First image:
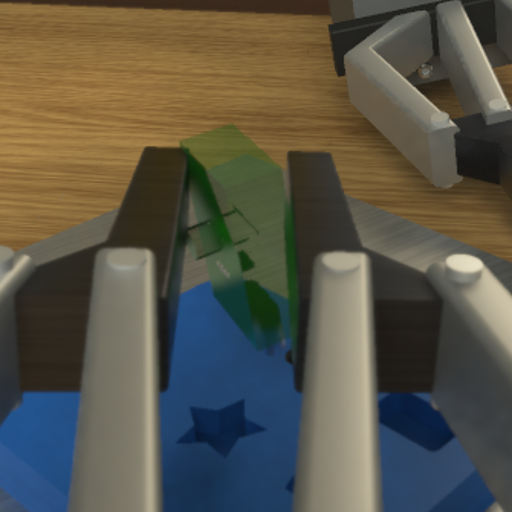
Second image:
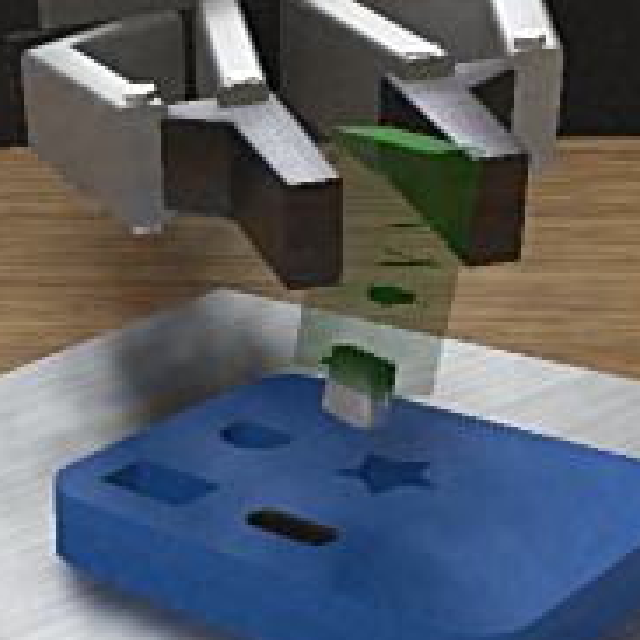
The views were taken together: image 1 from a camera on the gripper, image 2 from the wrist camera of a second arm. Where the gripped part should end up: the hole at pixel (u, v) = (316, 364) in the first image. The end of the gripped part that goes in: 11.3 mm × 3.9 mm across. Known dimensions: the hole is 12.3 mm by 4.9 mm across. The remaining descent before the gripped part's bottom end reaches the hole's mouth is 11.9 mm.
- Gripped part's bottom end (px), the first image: (265, 337)
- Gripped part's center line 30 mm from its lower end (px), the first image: (234, 185)
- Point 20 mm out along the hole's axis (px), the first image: (314, 268)
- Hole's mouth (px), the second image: (291, 526)
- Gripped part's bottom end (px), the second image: (352, 417)
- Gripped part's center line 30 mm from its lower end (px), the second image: (398, 185)
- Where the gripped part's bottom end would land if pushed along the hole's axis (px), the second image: (345, 498)
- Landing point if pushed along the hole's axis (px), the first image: (267, 395)
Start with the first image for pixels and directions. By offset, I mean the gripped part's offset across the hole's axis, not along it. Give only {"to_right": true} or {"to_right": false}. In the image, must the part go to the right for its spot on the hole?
{"to_right": true}
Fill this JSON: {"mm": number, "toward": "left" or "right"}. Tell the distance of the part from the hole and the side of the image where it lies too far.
{"mm": 8.8, "toward": "left"}
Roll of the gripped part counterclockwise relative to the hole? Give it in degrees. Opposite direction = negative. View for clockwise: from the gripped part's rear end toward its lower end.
-19
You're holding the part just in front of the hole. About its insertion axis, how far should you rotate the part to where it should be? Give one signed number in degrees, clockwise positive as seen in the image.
-19°
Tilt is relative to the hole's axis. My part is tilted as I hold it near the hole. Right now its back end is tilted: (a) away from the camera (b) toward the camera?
b
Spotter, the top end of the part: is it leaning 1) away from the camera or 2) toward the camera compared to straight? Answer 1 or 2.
2
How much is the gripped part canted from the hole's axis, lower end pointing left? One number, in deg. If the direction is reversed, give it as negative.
-7
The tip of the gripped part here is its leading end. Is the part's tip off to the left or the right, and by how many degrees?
The right, 7°
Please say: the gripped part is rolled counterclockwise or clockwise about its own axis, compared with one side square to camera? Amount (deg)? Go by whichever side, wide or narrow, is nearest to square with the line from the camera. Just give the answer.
Counterclockwise, 18 degrees
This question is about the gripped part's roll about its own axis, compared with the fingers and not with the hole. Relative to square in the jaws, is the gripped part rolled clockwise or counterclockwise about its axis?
Counterclockwise
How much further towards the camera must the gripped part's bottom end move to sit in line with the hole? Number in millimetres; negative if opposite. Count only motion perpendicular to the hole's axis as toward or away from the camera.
-8.2
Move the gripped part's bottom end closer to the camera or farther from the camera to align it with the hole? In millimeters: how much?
Farther, 8.2 mm
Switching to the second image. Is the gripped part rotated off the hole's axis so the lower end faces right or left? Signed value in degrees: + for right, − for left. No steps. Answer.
-6
